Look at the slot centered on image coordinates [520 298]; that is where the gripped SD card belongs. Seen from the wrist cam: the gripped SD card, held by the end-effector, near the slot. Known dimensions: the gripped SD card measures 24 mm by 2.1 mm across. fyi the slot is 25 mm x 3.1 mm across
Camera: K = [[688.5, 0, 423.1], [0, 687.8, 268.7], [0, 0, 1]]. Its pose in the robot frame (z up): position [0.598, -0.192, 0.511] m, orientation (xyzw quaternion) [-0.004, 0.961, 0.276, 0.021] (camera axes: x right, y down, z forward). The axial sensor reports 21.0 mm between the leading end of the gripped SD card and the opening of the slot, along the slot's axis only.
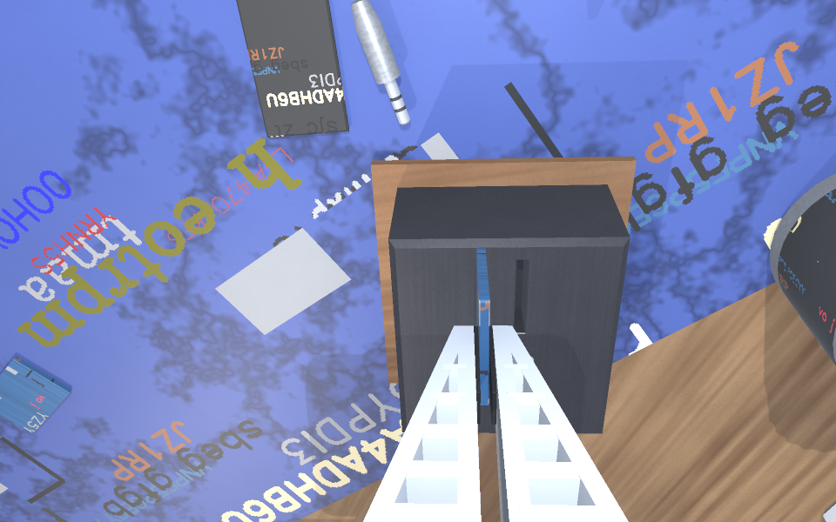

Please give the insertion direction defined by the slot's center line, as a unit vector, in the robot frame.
[0.00, 0.00, -1.00]
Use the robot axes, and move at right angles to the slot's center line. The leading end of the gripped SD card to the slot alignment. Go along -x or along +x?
-x
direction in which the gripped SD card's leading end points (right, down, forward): [0.06, -0.35, 0.94]
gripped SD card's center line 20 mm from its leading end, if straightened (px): (483,344)
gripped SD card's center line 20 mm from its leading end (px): (482,329)
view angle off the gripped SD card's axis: 22.5°
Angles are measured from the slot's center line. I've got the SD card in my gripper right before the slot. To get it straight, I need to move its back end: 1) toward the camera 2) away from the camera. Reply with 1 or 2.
2
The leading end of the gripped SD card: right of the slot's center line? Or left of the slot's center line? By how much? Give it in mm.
10.3 mm left
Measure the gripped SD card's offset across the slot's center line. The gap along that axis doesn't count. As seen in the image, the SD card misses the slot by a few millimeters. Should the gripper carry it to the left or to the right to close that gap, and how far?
To the right, 10.3 mm
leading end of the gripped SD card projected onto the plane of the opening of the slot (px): (478,251)
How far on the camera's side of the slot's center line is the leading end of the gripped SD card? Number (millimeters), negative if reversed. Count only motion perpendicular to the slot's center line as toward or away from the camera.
16.7
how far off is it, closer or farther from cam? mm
closer, 16.7 mm
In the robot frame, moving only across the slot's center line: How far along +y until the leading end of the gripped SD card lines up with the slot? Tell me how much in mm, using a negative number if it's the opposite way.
15.2
